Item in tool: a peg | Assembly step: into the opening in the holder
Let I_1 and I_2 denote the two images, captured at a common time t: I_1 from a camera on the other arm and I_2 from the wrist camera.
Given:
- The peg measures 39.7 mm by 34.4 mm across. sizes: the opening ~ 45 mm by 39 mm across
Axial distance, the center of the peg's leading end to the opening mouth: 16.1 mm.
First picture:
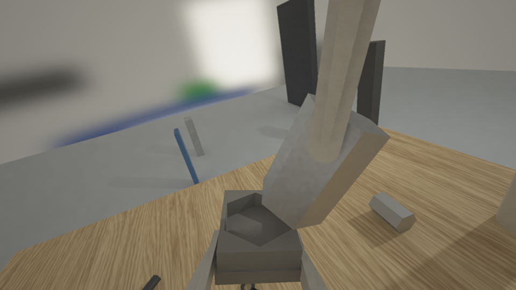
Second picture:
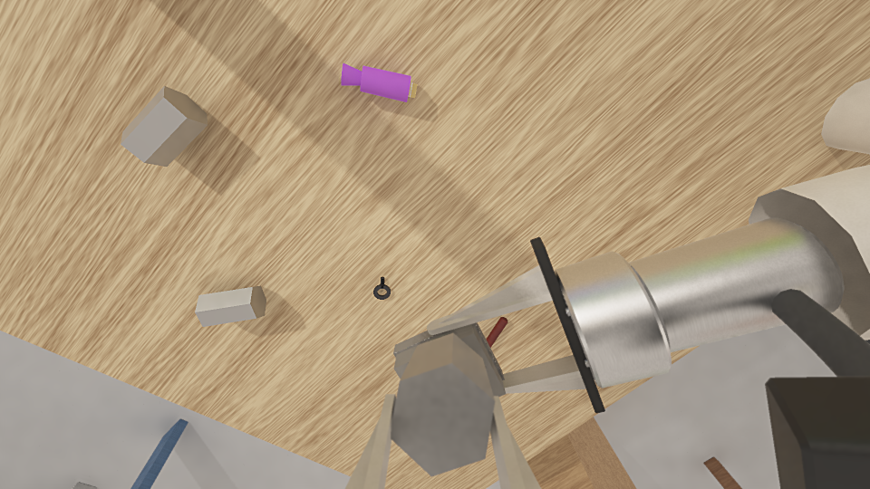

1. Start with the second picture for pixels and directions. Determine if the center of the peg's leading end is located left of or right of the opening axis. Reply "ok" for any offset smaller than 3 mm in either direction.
ok
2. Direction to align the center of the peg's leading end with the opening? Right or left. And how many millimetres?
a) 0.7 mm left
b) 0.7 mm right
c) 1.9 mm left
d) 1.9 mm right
d
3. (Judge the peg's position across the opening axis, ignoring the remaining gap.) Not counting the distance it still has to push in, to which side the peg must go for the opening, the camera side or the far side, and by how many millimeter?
To the far side, 18.6 mm.
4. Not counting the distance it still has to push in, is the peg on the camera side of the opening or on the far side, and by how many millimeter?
On the camera side, 18.6 mm.
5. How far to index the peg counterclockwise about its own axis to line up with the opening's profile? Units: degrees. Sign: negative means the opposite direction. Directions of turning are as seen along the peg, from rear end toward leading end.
7
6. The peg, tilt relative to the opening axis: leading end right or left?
Right
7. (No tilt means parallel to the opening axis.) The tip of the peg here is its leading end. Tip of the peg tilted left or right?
Right
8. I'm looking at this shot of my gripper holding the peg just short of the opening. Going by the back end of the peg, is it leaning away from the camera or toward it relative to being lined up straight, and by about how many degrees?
Toward the camera, 19°
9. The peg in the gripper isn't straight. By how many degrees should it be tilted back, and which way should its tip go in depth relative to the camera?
19°, tip toward the camera
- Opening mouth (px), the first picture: (257, 215)
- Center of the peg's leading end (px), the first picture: (290, 200)
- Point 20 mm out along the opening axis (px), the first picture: (258, 189)
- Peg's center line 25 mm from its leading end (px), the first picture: (311, 167)
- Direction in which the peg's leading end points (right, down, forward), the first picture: [-0.37, 0.81, 0.46]
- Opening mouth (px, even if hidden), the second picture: (450, 381)
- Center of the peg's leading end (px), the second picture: (446, 371)
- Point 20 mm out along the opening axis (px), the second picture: (452, 406)
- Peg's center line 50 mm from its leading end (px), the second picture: (442, 411)
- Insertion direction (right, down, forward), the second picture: [0.00, -0.26, 0.96]
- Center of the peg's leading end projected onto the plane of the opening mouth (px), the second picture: (445, 353)
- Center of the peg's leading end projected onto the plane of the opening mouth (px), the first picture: (287, 221)
